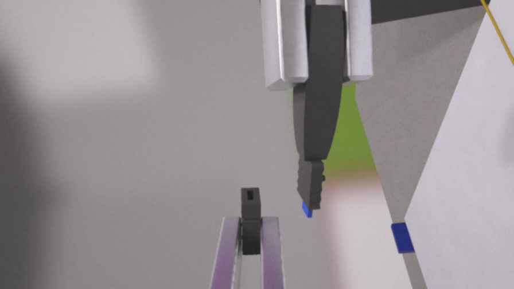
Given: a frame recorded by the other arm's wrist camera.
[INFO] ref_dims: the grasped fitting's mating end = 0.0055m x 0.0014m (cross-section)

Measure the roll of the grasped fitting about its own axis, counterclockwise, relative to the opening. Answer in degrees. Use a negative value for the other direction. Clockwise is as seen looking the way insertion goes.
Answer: 7.1
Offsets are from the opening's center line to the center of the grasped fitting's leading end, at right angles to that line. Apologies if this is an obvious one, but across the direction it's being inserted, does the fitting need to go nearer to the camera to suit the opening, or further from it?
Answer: further
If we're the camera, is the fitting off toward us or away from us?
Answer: toward us
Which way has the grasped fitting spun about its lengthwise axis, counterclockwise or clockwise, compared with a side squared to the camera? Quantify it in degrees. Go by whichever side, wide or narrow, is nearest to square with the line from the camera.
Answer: Counterclockwise, 21.2 deg
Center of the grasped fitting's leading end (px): (306, 212)
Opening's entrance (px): (250, 195)
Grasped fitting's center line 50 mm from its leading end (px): (319, 44)
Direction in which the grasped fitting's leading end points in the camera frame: [-0.01, 0.92, 0.40]
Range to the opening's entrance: 11.5 cm
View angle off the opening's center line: 57.7 deg
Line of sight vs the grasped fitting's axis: 55.1 deg
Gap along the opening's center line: 3.1 mm
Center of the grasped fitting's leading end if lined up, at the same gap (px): (250, 187)
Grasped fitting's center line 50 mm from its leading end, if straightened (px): (319, 44)
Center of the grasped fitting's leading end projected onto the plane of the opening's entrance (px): (306, 220)
